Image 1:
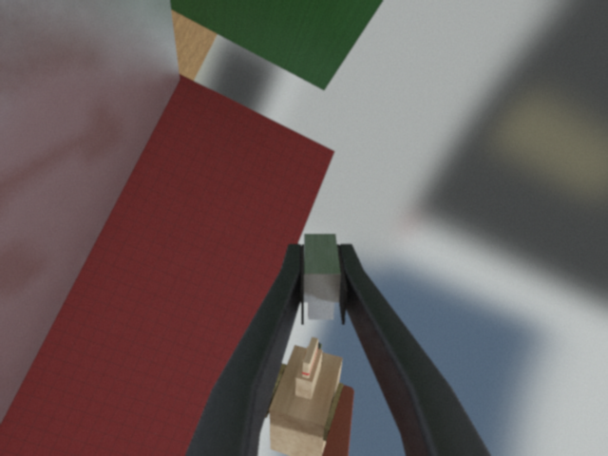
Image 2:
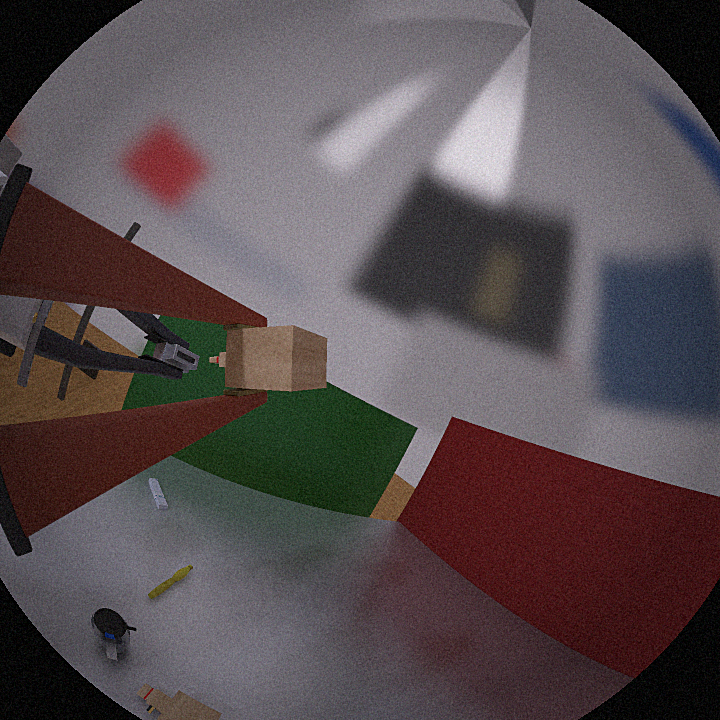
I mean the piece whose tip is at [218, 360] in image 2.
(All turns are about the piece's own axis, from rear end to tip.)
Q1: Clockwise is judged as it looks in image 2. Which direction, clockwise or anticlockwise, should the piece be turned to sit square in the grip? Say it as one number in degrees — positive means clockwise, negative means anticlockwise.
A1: -3
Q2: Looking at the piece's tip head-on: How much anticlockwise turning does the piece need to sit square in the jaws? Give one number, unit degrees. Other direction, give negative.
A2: -3
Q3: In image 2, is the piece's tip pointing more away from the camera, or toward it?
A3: away
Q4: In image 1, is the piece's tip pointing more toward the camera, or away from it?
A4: toward
